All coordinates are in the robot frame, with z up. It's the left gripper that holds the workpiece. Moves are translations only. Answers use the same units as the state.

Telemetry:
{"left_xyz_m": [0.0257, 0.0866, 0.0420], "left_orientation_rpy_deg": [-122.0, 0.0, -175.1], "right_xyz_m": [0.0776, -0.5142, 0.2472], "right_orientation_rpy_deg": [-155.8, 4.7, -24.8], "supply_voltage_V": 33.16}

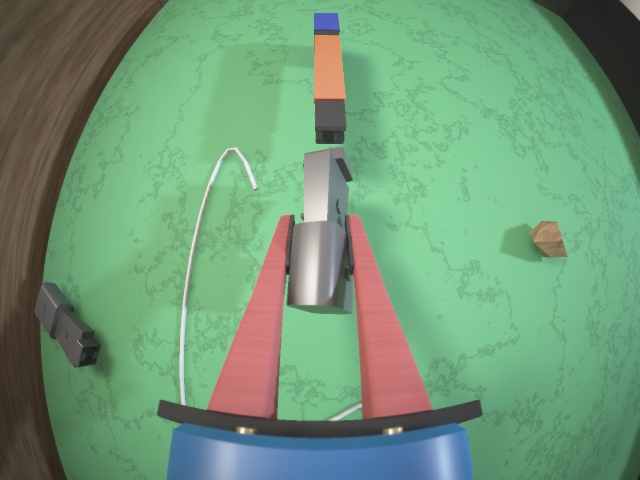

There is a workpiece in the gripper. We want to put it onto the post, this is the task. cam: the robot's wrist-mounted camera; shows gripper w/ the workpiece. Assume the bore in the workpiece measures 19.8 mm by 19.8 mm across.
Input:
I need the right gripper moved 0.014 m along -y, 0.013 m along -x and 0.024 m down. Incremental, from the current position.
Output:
[-0.0130, -0.0140, -0.0240]
